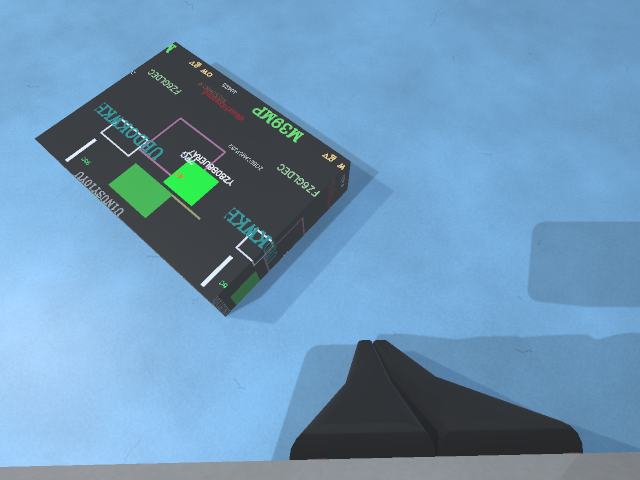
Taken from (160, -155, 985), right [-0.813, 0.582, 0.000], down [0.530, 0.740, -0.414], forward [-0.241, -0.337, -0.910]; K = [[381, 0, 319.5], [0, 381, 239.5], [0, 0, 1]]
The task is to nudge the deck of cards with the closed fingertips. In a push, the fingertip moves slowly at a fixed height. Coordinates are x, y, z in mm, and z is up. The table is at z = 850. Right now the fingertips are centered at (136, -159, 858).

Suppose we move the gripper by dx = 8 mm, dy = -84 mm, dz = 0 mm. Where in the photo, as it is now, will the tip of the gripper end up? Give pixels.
(222, 184)

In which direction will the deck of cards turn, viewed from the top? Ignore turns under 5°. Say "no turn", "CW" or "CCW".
no turn

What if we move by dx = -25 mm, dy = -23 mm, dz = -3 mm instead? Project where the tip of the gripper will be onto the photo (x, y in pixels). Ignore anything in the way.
(384, 259)

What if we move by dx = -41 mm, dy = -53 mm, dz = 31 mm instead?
(379, 121)

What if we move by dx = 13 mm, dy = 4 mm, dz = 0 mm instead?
(348, 388)
